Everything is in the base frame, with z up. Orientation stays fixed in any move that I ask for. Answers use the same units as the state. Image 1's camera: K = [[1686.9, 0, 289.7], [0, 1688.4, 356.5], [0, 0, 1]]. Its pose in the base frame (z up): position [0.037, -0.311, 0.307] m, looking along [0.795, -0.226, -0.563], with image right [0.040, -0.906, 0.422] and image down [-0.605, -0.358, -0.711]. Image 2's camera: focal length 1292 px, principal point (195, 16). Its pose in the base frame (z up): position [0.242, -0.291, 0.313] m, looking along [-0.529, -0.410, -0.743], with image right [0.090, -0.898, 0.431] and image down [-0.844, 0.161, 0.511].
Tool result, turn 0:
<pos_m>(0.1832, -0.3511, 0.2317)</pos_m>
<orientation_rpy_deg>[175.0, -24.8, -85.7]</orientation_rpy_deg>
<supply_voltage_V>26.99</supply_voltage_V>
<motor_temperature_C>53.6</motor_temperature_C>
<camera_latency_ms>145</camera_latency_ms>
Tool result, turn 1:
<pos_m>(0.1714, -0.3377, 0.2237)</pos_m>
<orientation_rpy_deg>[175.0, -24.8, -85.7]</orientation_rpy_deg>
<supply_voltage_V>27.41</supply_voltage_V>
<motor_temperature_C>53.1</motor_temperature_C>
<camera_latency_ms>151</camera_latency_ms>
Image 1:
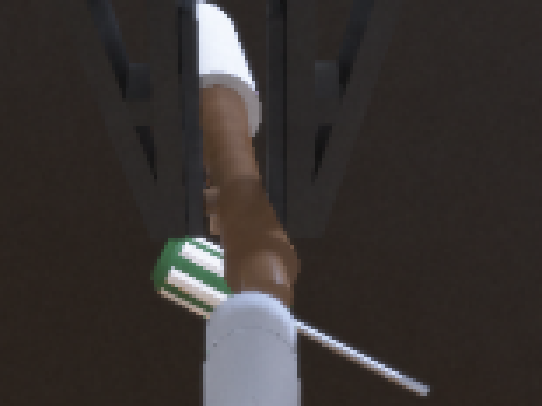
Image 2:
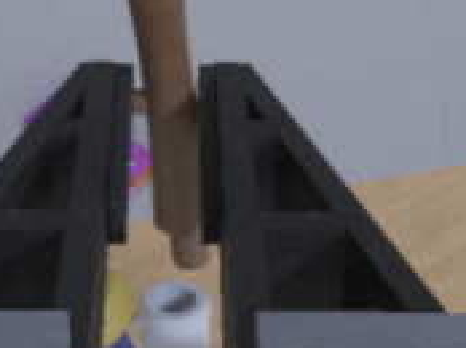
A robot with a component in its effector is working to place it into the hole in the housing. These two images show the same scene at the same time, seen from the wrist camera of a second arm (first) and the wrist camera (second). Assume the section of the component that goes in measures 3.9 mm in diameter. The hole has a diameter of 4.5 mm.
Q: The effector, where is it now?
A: (0.1714, -0.3377, 0.2237)

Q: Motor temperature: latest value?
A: 53.1 C

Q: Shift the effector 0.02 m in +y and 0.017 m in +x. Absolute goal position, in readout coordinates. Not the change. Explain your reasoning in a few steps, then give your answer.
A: Now at (0.1714, -0.3377, 0.2237)
Move by (0.0170, 0.0200, 0.0000)
x: 0.1714 + 0.0170 = 0.1884
y: -0.3377 + 0.0200 = -0.3177
z: 0.2237 + 0.0000 = 0.2237
Answer: (0.1884, -0.3177, 0.2237)
